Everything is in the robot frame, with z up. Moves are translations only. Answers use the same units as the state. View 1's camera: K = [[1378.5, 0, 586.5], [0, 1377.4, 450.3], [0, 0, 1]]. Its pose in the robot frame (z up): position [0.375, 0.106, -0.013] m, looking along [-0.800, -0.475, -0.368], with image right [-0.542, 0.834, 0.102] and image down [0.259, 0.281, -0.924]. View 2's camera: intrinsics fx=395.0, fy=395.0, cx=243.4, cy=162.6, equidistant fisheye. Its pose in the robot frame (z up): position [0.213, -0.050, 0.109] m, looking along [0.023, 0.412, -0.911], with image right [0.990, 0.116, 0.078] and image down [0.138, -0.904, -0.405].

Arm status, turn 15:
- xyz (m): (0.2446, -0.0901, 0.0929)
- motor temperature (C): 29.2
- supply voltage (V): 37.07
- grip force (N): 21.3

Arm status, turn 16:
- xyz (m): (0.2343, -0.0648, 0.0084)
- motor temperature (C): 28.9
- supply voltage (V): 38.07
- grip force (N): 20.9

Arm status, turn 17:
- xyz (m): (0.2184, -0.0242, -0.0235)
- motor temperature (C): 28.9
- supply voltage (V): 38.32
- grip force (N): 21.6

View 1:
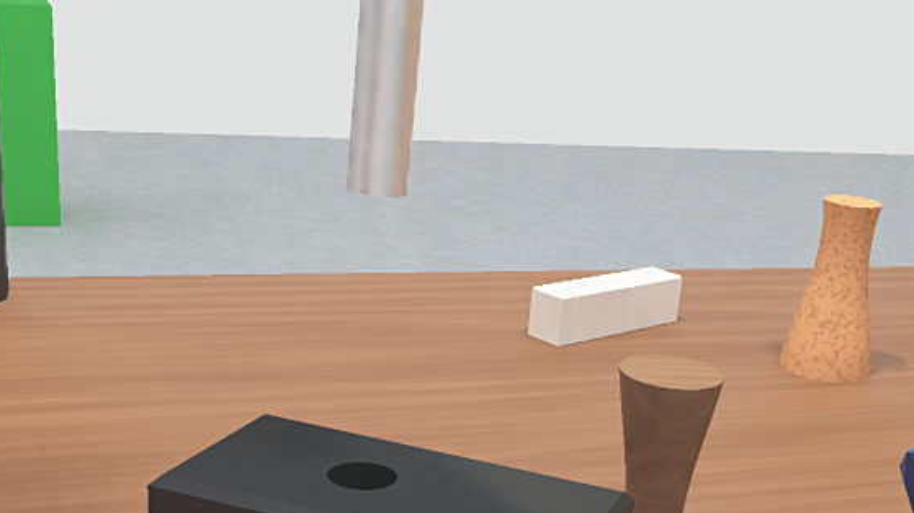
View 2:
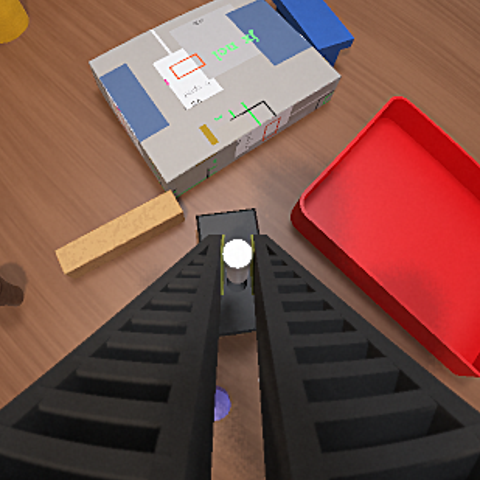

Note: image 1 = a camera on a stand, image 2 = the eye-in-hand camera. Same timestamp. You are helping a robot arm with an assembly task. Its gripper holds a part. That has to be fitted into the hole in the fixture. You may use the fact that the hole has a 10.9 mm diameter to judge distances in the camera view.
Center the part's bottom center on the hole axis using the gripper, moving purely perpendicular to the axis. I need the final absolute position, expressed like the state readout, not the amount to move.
(0.2207, -0.0226, -0.0235)

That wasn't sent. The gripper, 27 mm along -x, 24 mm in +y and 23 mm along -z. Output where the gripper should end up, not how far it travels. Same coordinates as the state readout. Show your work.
Now at (0.2184, -0.0242, -0.0235)
Move by (-0.0270, 0.0240, -0.0230)
x: 0.2184 - 0.0270 = 0.1914
y: -0.0242 + 0.0240 = -0.0002
z: -0.0235 - 0.0230 = -0.0465
Answer: (0.1914, -0.0002, -0.0465)
